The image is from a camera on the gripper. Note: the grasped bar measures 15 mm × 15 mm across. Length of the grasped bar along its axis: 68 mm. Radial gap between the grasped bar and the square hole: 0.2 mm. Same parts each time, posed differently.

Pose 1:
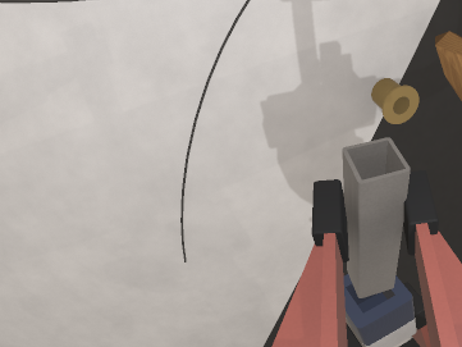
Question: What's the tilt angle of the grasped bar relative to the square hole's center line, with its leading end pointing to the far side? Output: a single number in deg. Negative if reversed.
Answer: 4

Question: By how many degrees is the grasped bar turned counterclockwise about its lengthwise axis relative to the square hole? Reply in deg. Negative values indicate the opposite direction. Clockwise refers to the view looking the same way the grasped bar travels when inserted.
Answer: -10

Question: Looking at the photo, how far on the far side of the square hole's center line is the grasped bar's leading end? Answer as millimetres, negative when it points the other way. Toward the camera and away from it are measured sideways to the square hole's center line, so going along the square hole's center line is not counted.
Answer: 0.4
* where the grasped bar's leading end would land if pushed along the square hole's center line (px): (373,289)

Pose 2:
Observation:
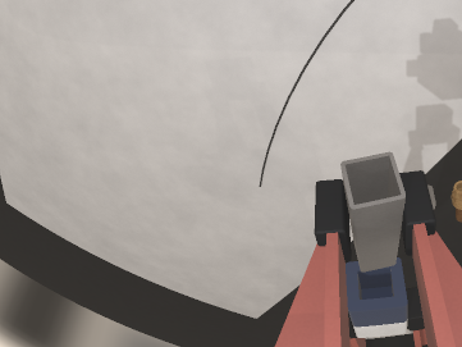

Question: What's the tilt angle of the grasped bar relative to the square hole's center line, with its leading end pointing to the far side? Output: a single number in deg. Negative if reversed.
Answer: 15

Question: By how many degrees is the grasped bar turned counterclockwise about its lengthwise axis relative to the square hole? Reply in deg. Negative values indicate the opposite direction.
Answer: 8

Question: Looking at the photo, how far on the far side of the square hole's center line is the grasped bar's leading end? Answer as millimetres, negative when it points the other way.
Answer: 4.4
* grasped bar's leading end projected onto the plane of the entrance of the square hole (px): (377,275)

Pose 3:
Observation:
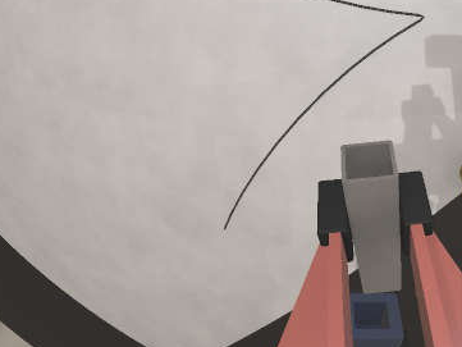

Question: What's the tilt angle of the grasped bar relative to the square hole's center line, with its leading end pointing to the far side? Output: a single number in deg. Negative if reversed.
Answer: 15

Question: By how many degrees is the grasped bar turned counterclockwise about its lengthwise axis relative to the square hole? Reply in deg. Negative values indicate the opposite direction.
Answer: 0

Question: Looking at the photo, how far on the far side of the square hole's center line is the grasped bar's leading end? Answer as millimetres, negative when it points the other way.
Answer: 0.1
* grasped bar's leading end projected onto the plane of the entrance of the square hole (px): (371,315)

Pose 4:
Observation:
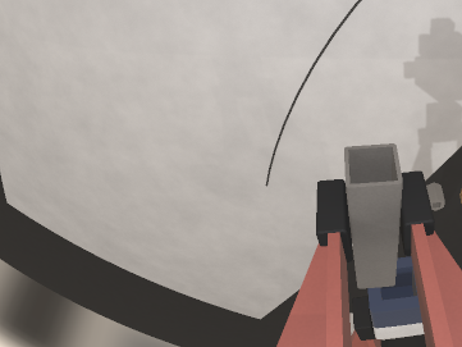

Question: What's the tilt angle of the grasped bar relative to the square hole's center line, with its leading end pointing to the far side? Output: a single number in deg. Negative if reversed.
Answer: 3

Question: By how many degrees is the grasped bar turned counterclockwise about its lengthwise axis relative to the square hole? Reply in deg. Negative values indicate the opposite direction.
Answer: 0

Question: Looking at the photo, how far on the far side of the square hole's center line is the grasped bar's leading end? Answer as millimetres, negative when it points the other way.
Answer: -1.6
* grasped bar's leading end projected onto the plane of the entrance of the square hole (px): (377,287)

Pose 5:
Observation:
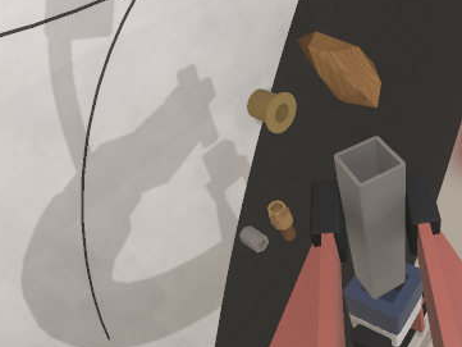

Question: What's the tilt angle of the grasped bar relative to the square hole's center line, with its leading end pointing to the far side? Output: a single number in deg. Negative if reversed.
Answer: 1

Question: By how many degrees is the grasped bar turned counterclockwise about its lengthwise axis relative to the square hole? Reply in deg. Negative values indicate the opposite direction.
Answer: -28

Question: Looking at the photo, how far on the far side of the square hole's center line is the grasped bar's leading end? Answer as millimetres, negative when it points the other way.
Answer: -2.9
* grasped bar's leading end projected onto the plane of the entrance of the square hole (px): (380,288)

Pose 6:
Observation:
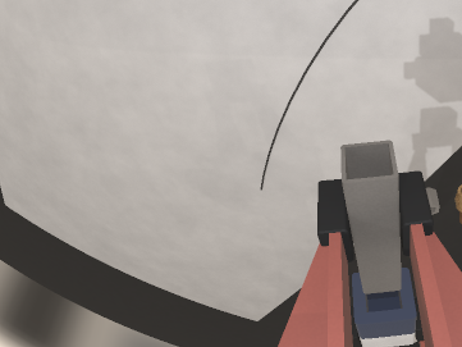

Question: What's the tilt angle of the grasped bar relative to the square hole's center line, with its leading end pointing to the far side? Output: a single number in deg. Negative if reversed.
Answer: 0

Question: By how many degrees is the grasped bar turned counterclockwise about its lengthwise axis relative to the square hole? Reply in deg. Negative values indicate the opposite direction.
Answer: 0

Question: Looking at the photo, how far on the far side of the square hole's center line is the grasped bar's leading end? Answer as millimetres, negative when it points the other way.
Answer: 0.0
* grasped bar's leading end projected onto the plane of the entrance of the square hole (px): (382,295)

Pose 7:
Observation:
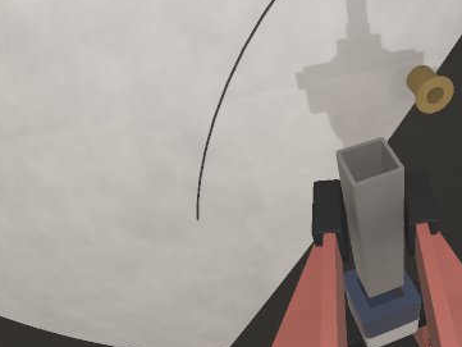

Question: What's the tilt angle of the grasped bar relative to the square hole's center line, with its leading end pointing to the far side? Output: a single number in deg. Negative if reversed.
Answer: 0

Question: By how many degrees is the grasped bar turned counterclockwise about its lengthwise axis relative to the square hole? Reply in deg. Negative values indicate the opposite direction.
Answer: 0

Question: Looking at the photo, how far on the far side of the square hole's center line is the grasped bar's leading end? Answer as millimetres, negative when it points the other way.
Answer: 0.0
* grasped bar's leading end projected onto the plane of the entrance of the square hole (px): (380,287)

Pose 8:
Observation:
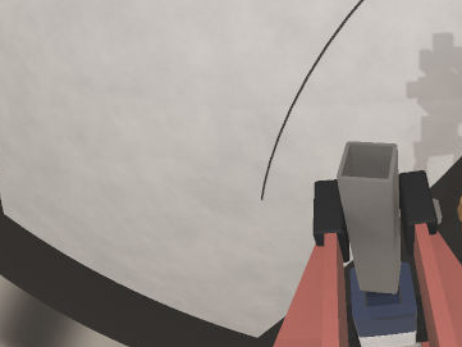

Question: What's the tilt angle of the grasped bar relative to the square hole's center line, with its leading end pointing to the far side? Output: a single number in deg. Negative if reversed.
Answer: 3

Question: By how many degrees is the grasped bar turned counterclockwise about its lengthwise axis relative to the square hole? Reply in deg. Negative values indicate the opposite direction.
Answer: -13

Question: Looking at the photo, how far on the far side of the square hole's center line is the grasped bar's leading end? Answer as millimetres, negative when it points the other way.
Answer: 0.0
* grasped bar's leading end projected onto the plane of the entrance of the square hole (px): (382,289)
